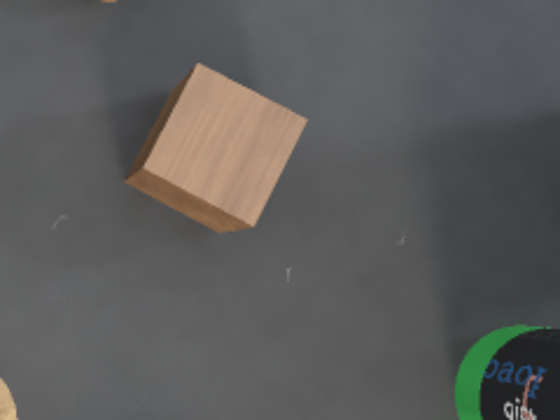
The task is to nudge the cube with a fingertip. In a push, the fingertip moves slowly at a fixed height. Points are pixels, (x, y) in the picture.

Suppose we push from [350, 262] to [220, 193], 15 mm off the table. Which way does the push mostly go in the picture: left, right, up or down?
left

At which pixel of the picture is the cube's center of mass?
[209, 152]

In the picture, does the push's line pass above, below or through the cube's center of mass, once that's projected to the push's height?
Below it

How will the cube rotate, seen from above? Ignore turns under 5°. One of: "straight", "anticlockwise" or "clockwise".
clockwise
